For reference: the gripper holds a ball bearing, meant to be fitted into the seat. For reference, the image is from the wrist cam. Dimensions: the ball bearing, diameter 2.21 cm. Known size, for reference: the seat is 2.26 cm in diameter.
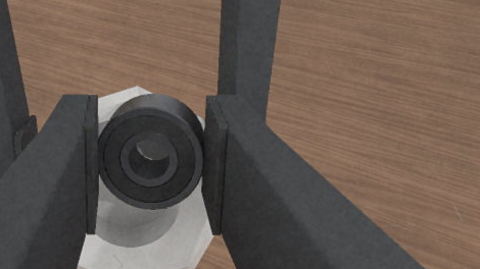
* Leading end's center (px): (154, 142)
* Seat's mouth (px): (130, 201)
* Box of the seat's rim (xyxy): [81, 154, 179, 247]
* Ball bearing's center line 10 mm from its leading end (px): (149, 158)
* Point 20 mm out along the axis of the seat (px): (131, 241)
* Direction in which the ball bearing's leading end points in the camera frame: [0.15, -0.23, 0.96]
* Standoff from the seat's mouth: 2 mm
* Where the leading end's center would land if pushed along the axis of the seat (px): (154, 139)
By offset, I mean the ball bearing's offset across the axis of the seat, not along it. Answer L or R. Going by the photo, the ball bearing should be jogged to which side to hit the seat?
L
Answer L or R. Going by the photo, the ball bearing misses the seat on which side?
R
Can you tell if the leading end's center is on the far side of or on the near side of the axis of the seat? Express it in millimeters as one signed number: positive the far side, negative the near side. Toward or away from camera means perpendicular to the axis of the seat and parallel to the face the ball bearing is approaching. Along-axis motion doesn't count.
-14
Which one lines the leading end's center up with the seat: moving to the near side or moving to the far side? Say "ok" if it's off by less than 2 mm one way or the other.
Far side
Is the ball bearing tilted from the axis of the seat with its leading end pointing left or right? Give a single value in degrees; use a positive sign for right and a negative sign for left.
9
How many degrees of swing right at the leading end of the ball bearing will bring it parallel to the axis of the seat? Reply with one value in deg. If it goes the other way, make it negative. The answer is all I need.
-9
